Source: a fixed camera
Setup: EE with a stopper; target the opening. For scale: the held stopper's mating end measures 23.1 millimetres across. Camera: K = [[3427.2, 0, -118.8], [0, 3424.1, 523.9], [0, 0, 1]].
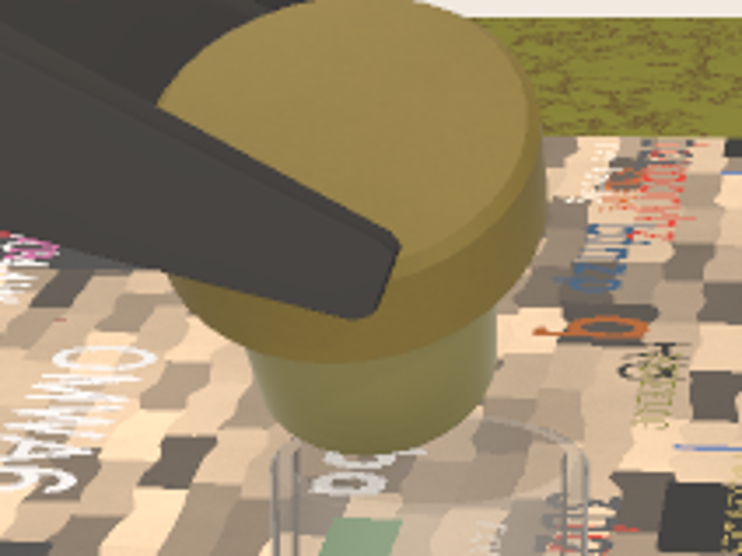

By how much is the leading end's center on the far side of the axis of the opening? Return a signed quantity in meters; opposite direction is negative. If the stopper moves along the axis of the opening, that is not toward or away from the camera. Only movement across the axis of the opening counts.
0.0043
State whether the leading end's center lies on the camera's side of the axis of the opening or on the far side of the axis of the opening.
far side
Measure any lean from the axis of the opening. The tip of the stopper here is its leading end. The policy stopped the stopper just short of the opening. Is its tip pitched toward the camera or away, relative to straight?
Its tip is pitched away from the camera.
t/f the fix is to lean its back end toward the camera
false
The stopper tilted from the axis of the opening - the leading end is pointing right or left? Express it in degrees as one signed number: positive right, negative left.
6
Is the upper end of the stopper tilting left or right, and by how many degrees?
Left, 6 degrees
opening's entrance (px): (428, 458)
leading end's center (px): (375, 361)
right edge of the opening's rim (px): (567, 458)
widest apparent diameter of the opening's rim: 275 px
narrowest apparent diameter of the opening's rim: 87 px
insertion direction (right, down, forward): [0.05, 0.94, 0.33]
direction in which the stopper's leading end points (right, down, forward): [0.22, 0.59, 0.77]
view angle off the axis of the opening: 71°
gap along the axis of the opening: 0.0076 m
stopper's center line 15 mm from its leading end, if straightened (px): (375, 194)
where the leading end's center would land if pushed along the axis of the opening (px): (375, 443)
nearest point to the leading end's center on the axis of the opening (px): (429, 375)
